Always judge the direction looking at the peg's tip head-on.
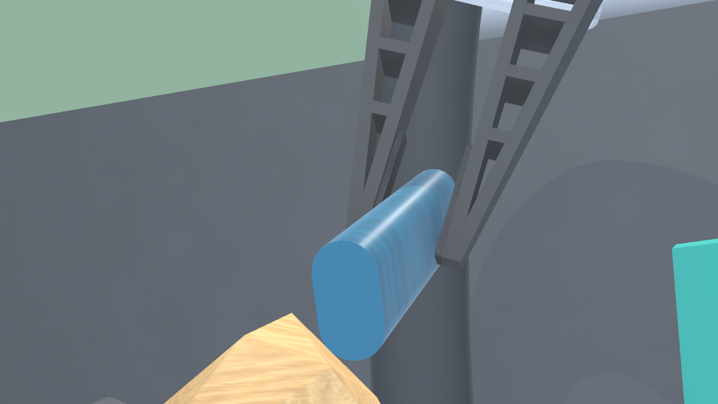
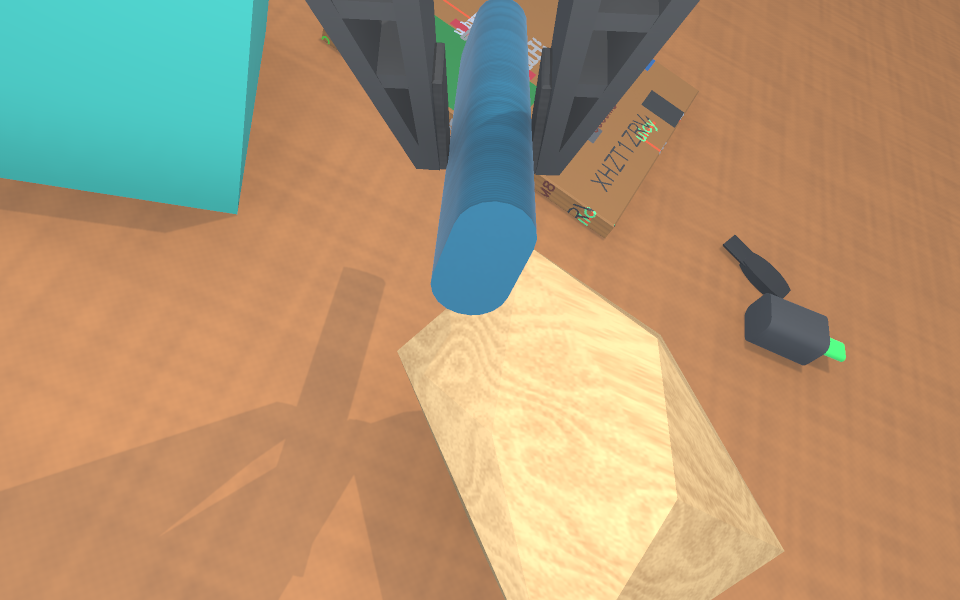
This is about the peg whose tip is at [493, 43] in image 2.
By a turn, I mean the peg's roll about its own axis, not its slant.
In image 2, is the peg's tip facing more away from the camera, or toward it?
away
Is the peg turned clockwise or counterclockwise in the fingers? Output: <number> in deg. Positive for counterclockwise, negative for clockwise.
19
